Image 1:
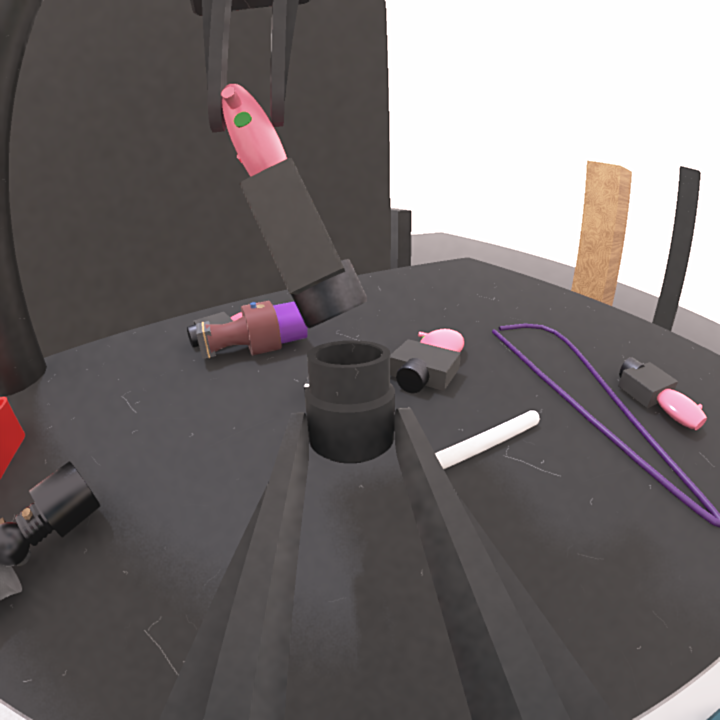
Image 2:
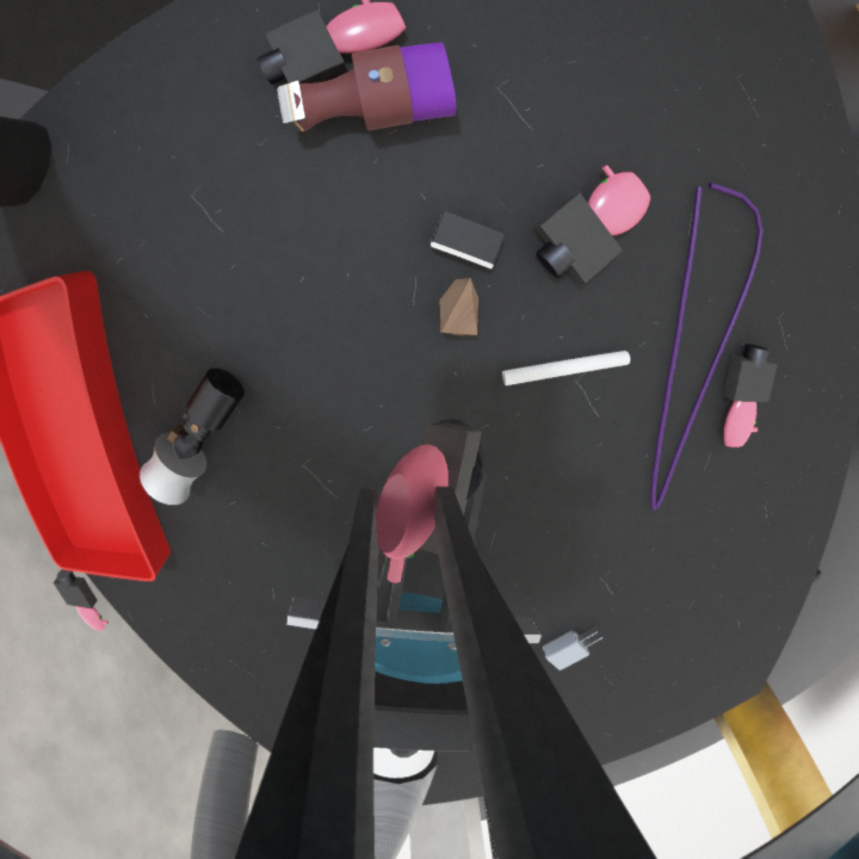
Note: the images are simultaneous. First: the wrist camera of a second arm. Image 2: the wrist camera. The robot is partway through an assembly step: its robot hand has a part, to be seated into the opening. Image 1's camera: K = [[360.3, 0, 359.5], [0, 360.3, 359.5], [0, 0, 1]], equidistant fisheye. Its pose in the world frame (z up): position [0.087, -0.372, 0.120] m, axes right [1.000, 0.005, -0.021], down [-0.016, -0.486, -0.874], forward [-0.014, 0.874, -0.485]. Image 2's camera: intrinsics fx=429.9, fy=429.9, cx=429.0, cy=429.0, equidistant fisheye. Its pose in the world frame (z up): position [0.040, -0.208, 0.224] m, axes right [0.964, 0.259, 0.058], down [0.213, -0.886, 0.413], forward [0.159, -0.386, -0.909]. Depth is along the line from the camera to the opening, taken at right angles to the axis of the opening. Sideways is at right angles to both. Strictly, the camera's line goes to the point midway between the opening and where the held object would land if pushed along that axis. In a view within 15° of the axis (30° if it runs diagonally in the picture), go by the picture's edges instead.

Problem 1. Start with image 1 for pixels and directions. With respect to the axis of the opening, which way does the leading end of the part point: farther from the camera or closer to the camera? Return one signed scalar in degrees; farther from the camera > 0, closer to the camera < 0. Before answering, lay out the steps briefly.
If it were straight, the part would be seen about 77° from end-on
It's seen about 89° from end-on
Its tail end leans 89 - 77 = 12° farther from the camera, so its leading end points closer to the camera
So: -12
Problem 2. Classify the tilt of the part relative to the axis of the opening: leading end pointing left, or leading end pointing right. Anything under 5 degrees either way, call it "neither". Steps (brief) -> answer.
Leading end at (337, 314)
50 mm back along its center line: (263, 155)
If it were straight, that would be at (332, 125)
The difference has a component of 73.9 px left
At about 3.76 px/mm, that's 73.9 / 3.76 = 19.7 mm
Its tail end leans asin(19.7 / 50) = 23° that way, so its leading end points right
So: Right
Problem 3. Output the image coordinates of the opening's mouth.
(348, 352)
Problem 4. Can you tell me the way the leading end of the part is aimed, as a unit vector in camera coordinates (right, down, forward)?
[0.42, 0.89, 0.16]
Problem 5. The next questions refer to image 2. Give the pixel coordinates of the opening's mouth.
(460, 466)
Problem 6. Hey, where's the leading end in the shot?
(458, 475)
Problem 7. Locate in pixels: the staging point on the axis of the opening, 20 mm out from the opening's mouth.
(469, 486)
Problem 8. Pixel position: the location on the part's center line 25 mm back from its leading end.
(443, 484)
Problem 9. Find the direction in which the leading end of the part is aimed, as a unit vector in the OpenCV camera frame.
[0.26, -0.02, 0.96]
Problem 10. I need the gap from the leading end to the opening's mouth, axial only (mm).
10.6
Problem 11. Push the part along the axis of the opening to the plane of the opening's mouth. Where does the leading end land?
(454, 465)
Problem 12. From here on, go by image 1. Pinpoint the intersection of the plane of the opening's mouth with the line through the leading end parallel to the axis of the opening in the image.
(339, 352)
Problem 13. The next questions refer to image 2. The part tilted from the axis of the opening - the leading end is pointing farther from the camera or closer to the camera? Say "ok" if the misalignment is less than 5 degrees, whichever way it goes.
Farther
